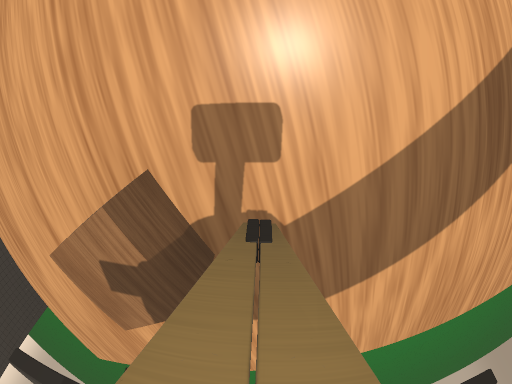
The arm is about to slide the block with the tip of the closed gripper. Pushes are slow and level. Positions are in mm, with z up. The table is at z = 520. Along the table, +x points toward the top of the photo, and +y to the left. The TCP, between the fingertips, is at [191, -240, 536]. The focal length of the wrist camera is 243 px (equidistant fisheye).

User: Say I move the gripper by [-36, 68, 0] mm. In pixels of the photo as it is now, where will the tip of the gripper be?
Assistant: [149, 272]

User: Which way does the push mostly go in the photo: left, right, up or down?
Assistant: left

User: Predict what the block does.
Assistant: It slides, and turns clockwise by about 40° (seen from above).

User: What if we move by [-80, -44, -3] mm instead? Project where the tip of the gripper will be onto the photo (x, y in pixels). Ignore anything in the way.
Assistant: [319, 319]

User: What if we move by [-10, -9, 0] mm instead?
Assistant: [275, 245]
